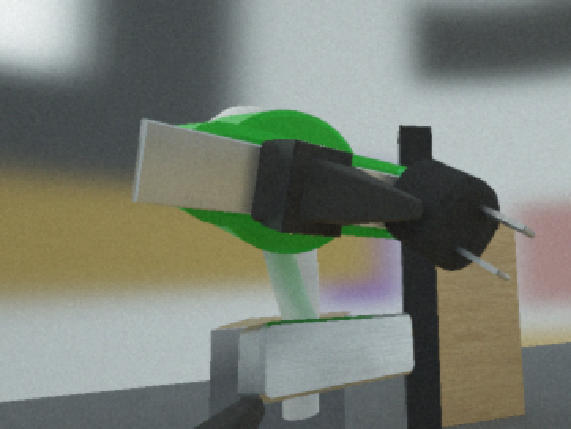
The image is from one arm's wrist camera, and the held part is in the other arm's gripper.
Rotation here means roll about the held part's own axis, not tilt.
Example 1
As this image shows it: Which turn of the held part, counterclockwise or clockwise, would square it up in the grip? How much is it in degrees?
Counterclockwise, 19°

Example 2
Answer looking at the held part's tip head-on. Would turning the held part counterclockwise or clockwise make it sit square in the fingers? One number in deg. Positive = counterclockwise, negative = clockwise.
19
